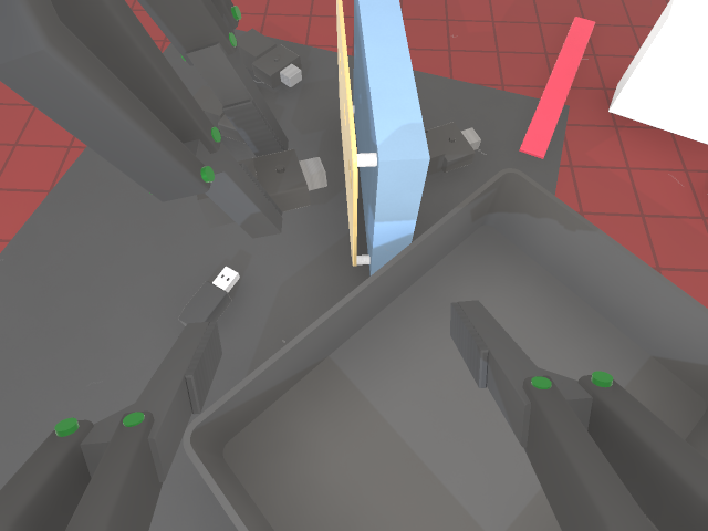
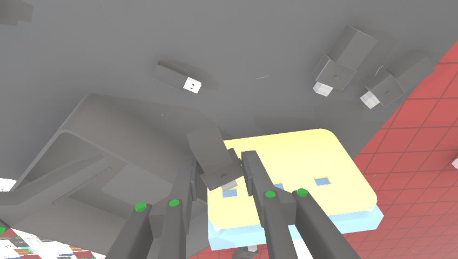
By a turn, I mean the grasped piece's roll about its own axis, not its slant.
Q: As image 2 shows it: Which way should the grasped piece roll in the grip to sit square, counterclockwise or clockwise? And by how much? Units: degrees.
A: clockwise, 12.3°

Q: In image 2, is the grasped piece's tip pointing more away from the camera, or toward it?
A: away
